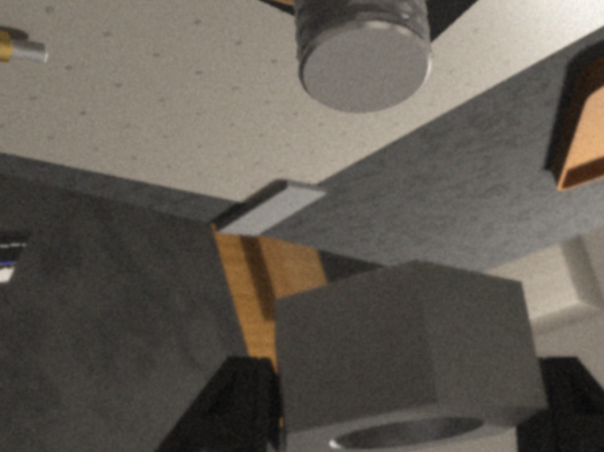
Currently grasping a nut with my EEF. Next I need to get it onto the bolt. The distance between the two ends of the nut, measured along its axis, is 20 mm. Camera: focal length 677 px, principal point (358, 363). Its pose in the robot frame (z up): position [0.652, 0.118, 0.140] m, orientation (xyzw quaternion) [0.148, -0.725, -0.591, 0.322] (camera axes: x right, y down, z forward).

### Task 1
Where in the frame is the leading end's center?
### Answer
(389, 314)
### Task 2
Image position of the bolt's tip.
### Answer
(365, 74)
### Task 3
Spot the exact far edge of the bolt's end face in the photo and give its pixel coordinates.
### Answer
(369, 112)
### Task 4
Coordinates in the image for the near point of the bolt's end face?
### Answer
(361, 28)
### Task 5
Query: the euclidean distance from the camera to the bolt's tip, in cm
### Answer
12.8 cm
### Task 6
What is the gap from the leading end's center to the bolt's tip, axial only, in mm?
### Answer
42.1
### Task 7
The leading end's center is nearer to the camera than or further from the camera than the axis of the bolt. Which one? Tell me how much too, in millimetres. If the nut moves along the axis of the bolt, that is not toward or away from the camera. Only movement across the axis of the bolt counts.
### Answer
6.7 mm further
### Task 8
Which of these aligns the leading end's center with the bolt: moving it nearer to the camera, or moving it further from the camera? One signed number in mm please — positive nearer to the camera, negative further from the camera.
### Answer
6.7
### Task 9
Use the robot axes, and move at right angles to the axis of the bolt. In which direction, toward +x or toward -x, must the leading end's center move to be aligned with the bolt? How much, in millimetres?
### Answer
4.2 mm +x
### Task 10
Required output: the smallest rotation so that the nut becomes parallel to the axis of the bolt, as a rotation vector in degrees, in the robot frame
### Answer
[-2, 2, 0]
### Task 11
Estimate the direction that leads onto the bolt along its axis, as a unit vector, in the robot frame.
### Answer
[-0.27, 0.00, -0.96]
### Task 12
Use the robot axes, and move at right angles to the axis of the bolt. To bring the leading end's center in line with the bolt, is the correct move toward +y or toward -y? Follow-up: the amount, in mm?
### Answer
5.1 mm -y
